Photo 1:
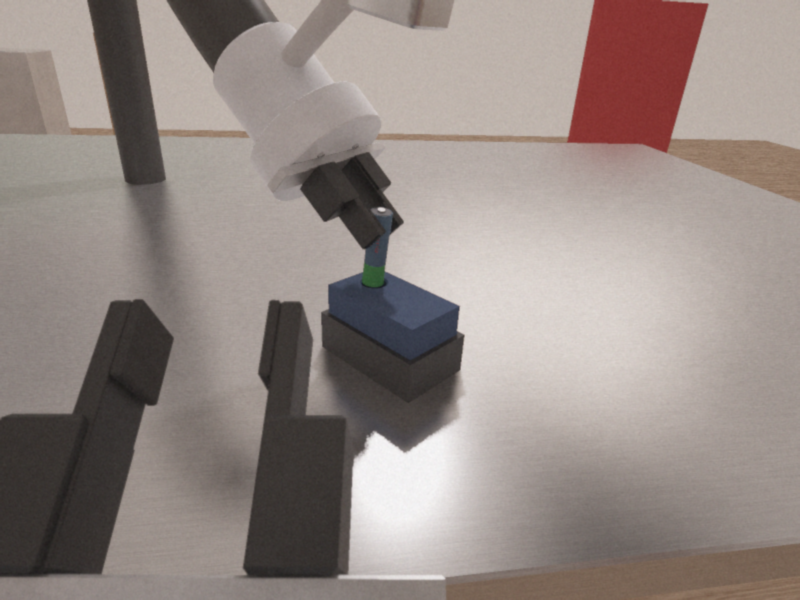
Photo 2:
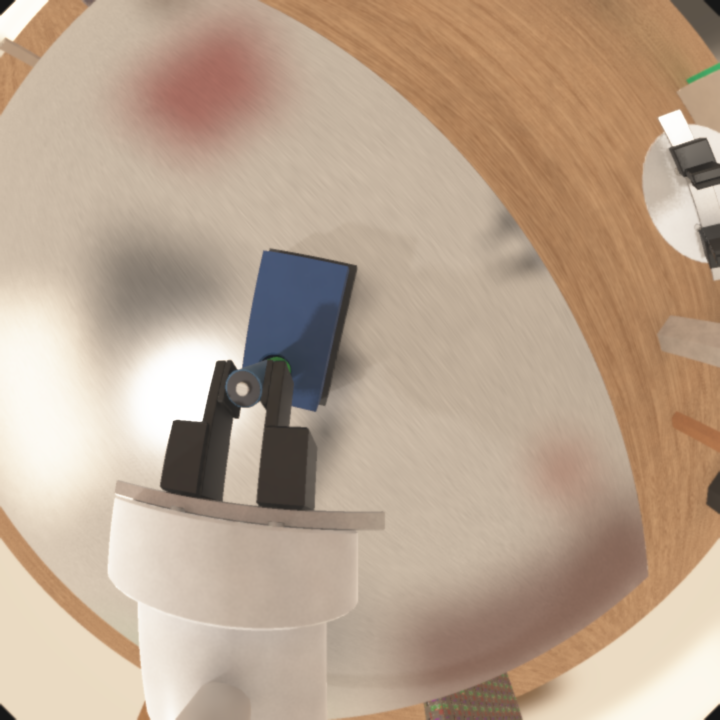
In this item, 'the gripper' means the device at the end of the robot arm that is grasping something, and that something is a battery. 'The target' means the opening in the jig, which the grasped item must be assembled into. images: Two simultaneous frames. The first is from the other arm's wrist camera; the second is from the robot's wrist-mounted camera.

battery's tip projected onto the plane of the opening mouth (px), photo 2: (277,370)
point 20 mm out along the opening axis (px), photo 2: (262,381)
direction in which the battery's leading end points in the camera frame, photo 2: [-0.01, -0.09, 1.00]
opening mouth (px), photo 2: (274,370)
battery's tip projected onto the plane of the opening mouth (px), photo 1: (372,283)
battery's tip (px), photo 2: (277,371)

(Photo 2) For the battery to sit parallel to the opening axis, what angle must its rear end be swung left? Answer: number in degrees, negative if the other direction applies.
+1
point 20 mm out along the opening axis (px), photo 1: (374,254)
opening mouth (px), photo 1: (374,282)
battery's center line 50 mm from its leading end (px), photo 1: (381,211)
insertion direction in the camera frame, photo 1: [-0.04, 0.88, 0.47]

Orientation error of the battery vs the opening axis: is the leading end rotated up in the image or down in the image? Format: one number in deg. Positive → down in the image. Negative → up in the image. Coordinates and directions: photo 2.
+6

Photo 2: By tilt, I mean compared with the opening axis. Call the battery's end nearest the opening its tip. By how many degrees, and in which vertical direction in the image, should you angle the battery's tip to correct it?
6° up
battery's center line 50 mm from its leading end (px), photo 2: (243,388)
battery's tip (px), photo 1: (372,282)
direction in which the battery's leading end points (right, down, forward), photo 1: [-0.13, 0.84, 0.52]
